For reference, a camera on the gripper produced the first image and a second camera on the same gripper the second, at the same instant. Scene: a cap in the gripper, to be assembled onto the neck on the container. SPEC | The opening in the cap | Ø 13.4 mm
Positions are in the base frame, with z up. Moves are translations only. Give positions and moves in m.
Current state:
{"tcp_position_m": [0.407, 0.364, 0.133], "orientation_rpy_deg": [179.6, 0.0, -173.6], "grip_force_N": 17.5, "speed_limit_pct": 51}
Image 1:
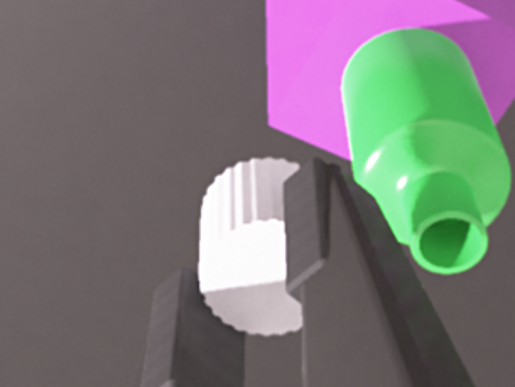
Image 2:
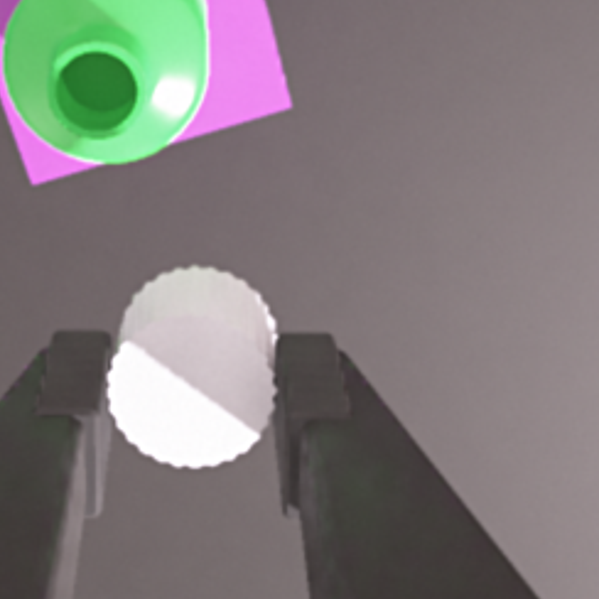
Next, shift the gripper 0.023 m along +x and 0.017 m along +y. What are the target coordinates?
[0.430, 0.381, 0.133]
